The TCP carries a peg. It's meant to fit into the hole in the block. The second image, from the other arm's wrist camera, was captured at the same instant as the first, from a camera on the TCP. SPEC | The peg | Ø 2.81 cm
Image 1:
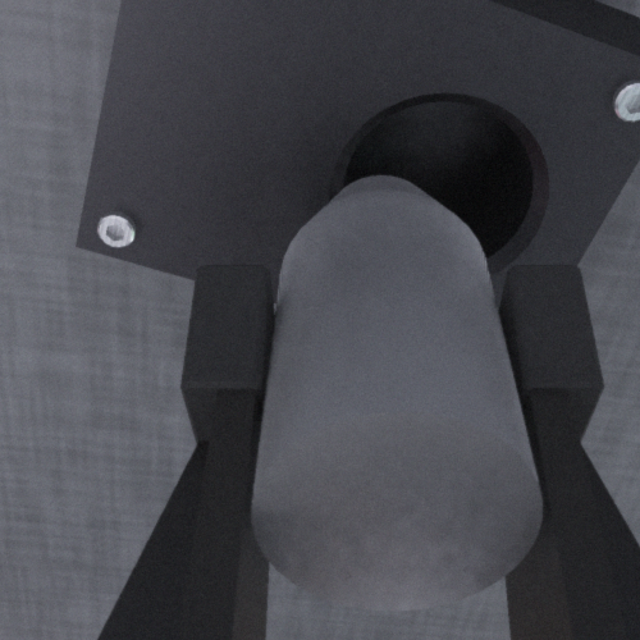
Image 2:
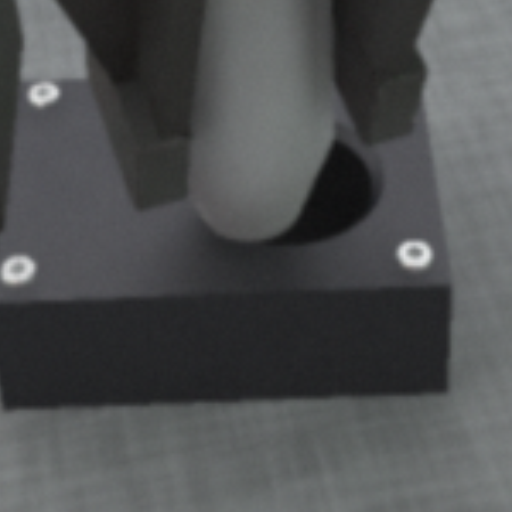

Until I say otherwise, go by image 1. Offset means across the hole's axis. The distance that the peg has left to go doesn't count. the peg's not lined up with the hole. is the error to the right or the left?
to the left
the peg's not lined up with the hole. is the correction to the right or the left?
to the right
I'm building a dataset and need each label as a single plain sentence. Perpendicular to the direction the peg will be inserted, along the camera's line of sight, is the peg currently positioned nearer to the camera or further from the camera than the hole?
It is positioned further from the camera.
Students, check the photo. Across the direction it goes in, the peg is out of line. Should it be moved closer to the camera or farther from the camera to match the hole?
Closer
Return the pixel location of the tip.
(380, 225)
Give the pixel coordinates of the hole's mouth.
(438, 199)
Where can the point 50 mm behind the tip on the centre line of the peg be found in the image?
(393, 460)
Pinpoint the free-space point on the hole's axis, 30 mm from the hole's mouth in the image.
(458, 315)
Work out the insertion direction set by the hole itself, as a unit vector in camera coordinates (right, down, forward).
[0.00, -0.60, 0.80]
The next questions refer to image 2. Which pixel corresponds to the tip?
(250, 204)
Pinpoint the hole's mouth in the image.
(289, 176)
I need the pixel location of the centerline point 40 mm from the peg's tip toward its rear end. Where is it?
(239, 13)
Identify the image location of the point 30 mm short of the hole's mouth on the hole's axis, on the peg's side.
(283, 38)
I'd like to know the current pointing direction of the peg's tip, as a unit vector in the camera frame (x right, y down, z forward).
[0.04, 0.81, 0.58]
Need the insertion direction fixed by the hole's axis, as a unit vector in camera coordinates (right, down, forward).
[0.04, 0.81, 0.58]
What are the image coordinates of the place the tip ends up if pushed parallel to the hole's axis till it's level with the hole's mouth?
(250, 206)
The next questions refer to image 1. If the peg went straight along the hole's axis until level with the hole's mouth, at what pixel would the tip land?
(380, 224)
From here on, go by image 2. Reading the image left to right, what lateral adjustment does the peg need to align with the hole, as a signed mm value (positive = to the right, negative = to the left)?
+7 mm
